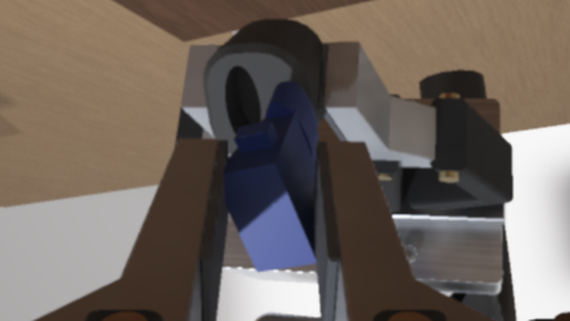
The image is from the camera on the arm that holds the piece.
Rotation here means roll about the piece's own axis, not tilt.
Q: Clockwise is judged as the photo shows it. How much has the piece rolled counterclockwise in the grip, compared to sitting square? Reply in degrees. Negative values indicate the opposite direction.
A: 21
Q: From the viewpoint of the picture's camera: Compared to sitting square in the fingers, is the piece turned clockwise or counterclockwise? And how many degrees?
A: counterclockwise, 21°
